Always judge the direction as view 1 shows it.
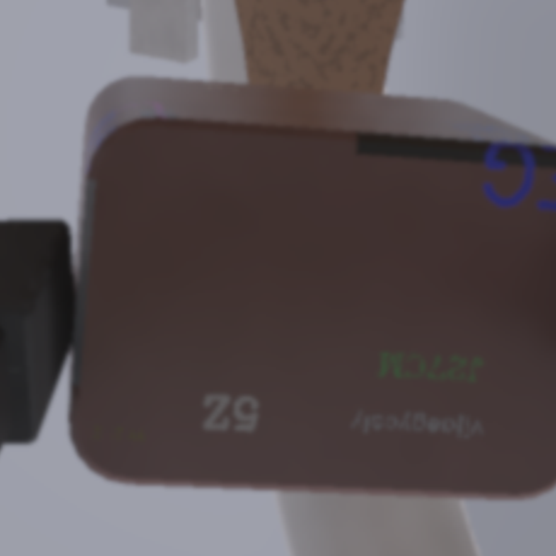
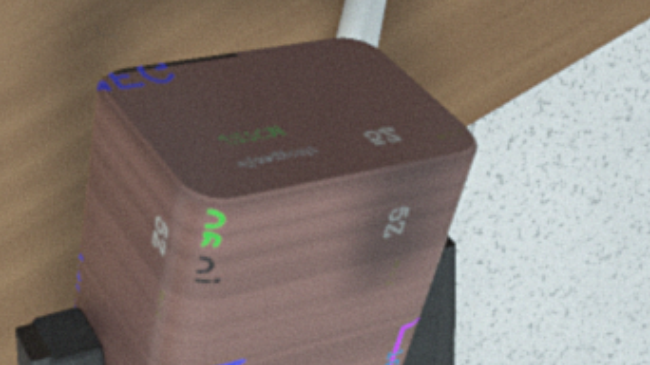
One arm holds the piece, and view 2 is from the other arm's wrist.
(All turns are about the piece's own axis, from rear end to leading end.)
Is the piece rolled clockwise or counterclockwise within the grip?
Clockwise
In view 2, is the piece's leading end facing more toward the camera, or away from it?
Toward
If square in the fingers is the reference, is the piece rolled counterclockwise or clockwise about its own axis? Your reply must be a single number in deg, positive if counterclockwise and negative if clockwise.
-6
